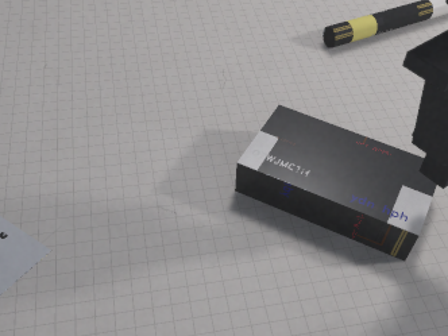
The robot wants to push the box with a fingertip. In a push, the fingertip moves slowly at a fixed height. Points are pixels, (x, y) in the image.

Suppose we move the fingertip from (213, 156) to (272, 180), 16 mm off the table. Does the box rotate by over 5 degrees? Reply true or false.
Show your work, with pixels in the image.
In the image, it goes mostly right.
The center of mass is at (338, 178). Projected to the push's height, it's at (339, 173).
The push's line passes below the center of mass.
Pushing right, below the center of mass, turns it counterclockwise.
Answer: true
